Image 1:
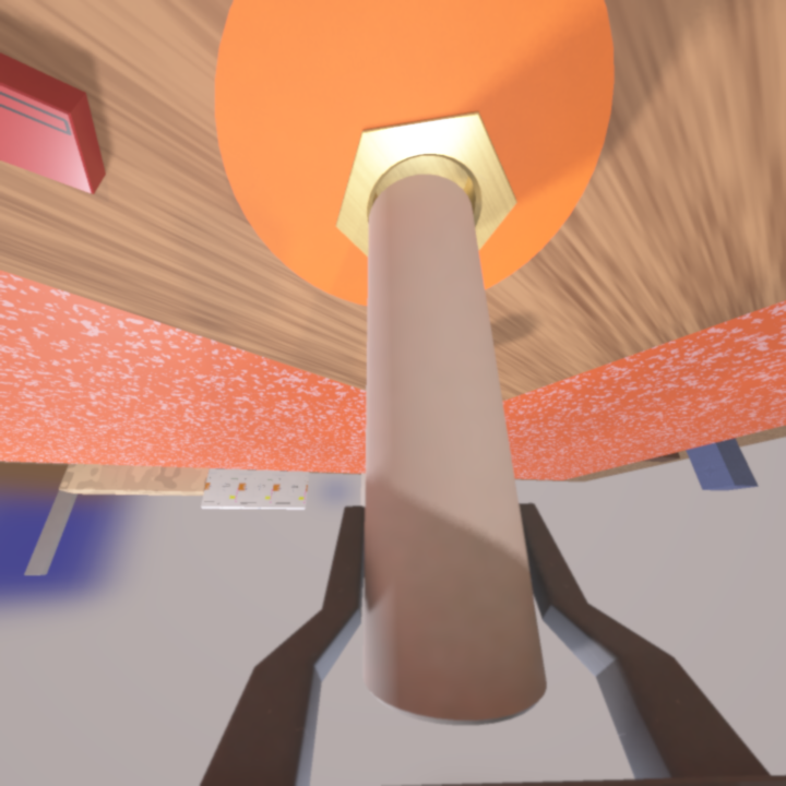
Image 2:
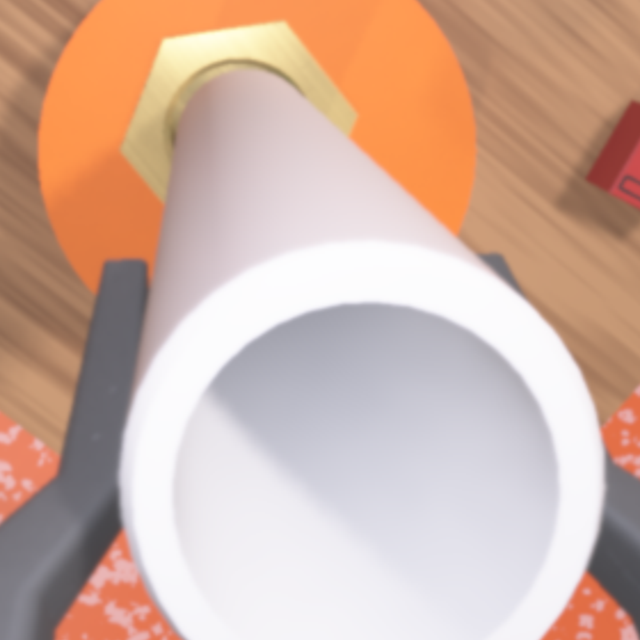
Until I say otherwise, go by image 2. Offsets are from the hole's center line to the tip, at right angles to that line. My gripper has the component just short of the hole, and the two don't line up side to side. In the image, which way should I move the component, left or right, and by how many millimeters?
Left, 1.6 mm
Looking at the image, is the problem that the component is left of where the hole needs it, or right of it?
It's right of it.
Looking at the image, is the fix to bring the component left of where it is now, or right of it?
The fix is to bring it left.
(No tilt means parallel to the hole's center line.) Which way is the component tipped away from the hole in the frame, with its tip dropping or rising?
dropping
